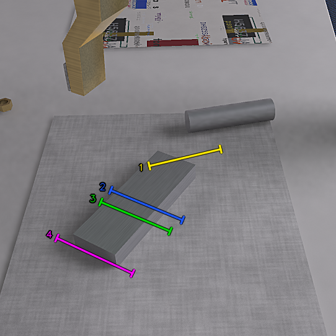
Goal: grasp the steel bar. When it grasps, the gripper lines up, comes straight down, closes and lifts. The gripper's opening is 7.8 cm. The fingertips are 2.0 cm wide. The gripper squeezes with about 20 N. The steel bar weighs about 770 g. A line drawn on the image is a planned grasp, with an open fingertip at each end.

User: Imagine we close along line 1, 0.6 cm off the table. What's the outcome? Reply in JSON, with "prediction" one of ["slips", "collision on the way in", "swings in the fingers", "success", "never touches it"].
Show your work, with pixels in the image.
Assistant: Open fingertips: (149, 165) and (220, 149)
Way in: a finger hits the steel bar at (150, 163).
Answer: {"prediction": "collision on the way in"}
